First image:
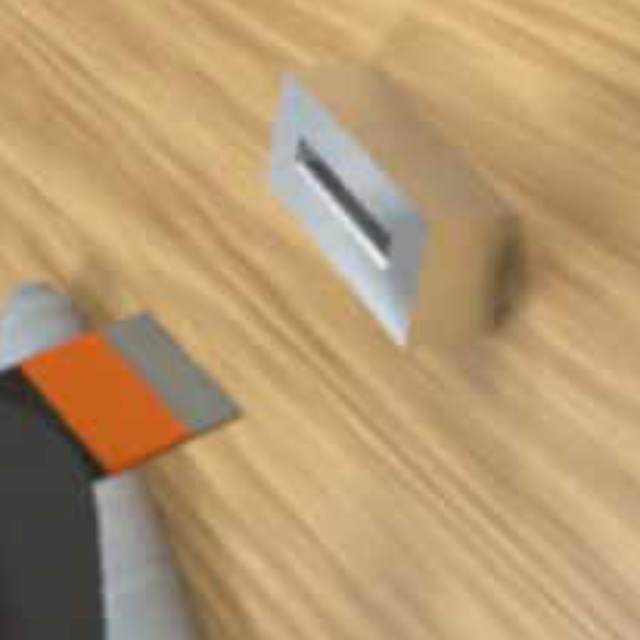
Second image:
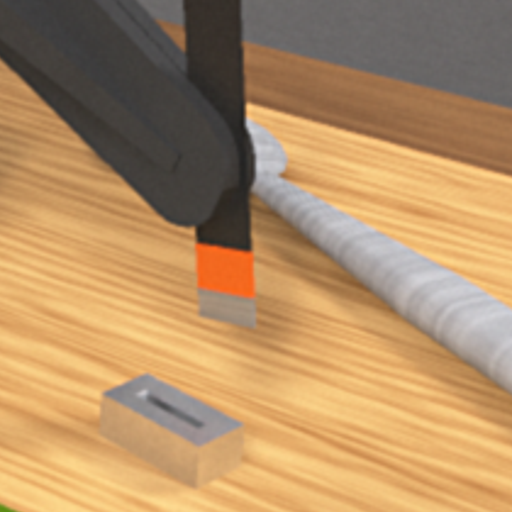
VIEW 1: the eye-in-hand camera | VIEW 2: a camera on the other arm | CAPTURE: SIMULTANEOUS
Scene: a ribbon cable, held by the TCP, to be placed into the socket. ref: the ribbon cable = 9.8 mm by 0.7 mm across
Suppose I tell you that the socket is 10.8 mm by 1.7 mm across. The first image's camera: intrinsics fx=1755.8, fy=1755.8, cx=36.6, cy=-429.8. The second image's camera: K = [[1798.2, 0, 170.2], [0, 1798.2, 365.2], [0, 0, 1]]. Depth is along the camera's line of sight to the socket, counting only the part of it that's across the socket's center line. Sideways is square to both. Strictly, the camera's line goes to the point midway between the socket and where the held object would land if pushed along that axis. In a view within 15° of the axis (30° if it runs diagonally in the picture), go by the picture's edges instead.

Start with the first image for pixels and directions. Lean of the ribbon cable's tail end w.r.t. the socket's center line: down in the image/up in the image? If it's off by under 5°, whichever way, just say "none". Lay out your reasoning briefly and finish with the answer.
Tip at (192, 362)
10 mm back along its center line: (61, 418)
If it were straight, that would be at (45, 383)
The difference has a component of 35.4 px down in the image
At about 18.35 px/mm, that's 35.4 / 18.35 = 1.9 mm
Its tail end leans asin(1.9 / 10) = 11° that way, so its tip points up in the image
Final answer: Down
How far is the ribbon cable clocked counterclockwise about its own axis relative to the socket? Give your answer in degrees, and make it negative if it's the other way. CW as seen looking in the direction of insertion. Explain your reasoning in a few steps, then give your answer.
Across its tip, its midline runs from (145, 314) to (242, 414)
Matched to the socket, that would run from (145, 316) to (242, 412)
So it's rolled about 2° clockwise
Final answer: -2
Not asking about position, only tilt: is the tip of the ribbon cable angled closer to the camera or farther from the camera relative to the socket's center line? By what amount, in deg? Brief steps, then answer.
If it were straight, the ribbon cable would be seen about 65° from end-on
It's seen about 58° from end-on
Its tail end leans 65 - 58 = 7° closer to the camera, so its tip points farther from the camera
Final answer: Farther, 7°
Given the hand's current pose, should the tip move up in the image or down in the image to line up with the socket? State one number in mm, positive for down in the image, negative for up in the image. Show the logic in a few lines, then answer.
Tip at (192, 362), socket at (340, 199)
Gap along the axis ≈ 9.1 mm
Pushed straight in, it lands at (317, 344)
Its miss has a component of 141.3 px down in the image
Scale that way ≈ 16.9 px/mm
Offset = 141.3 / 16.9 = 8.4 mm
Final answer: -8.4
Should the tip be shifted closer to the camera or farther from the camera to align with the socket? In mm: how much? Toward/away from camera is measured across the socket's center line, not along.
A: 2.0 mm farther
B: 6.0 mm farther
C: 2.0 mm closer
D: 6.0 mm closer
D
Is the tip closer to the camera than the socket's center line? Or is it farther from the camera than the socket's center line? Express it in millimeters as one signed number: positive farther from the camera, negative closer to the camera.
6.0
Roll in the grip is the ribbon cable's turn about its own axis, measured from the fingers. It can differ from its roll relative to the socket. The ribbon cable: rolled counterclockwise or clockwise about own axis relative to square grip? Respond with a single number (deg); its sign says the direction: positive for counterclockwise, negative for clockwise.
0
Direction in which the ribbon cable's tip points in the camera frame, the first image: [0.83, -0.09, 0.55]
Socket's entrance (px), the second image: (172, 408)
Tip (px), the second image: (227, 321)
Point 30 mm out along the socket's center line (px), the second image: (187, 195)
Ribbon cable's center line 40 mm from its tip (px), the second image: (212, 13)
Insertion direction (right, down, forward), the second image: [-0.06, 0.87, 0.48]
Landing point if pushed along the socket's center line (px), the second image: (222, 381)
